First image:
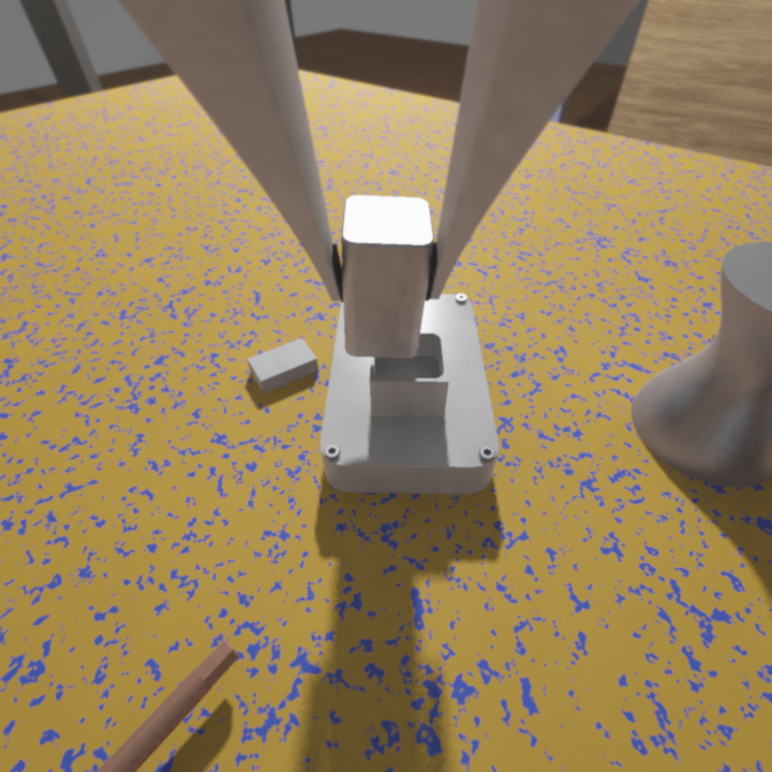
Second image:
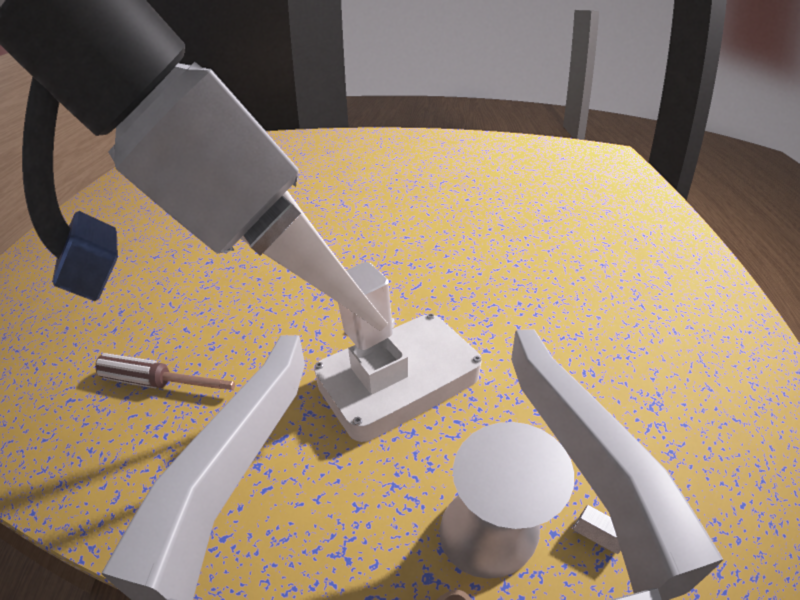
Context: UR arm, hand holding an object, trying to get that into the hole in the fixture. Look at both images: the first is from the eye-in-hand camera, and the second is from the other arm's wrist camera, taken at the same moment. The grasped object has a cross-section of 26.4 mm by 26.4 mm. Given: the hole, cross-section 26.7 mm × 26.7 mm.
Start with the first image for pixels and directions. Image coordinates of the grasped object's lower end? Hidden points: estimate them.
(381, 333)

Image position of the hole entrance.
(408, 354)

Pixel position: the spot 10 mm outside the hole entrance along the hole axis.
(409, 334)

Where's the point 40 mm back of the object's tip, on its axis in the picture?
(386, 238)

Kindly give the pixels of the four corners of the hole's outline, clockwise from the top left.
(375, 332), (440, 332), (444, 378), (373, 378)

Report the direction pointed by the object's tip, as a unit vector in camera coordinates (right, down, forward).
[-0.05, 0.63, 0.77]

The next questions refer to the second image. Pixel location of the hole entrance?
(377, 352)

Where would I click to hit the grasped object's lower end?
(368, 331)

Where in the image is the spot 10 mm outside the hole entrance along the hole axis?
(376, 341)

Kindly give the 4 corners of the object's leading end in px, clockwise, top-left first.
(343, 328), (373, 313), (393, 334), (361, 351)

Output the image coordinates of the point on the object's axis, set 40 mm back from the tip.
(361, 286)

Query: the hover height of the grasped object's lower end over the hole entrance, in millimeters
11 mm

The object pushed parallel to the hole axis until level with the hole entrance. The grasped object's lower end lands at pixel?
(369, 343)

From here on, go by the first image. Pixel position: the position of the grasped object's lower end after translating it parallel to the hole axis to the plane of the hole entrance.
(382, 355)

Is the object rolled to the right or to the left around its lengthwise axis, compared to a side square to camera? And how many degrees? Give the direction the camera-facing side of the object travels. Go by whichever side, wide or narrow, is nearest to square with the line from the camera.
Right, 2.3 degrees

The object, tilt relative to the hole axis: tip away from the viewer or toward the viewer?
Away

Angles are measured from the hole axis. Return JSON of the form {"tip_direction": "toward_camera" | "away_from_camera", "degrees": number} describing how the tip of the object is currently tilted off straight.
{"tip_direction": "away_from_camera", "degrees": 4.4}

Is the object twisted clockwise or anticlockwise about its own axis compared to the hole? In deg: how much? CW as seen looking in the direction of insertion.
Anticlockwise, 1.7 degrees

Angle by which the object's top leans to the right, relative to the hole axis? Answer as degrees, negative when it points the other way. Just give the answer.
3.4

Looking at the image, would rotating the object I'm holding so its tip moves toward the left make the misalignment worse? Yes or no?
Yes

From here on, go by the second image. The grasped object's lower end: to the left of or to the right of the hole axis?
Left

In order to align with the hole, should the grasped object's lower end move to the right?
Yes

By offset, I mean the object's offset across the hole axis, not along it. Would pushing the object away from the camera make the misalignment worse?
Yes
